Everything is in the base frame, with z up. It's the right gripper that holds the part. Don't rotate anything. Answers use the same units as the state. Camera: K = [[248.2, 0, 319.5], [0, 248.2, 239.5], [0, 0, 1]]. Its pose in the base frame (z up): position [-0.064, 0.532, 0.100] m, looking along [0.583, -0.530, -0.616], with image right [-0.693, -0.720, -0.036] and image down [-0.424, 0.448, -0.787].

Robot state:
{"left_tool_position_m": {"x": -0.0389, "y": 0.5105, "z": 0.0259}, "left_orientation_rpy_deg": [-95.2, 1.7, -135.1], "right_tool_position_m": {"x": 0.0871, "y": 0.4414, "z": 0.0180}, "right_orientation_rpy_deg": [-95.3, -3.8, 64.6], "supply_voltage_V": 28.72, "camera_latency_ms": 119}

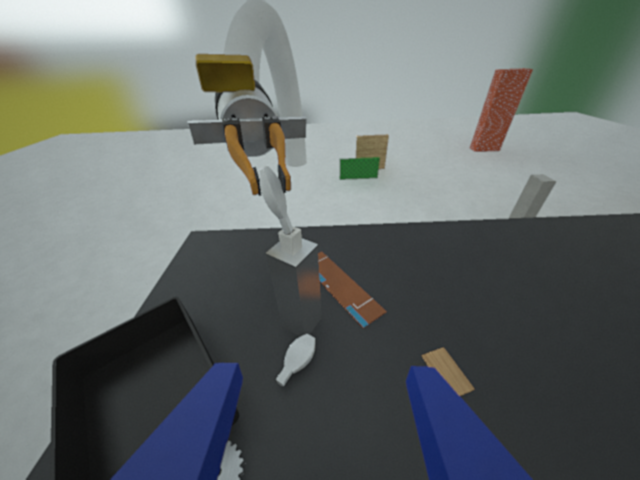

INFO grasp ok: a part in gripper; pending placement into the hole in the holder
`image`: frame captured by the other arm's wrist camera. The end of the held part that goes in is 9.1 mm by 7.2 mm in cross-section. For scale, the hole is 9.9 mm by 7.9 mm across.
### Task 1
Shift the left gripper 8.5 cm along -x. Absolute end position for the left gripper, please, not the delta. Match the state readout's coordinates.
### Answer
{"x": -0.1239, "y": 0.5105, "z": 0.0259}
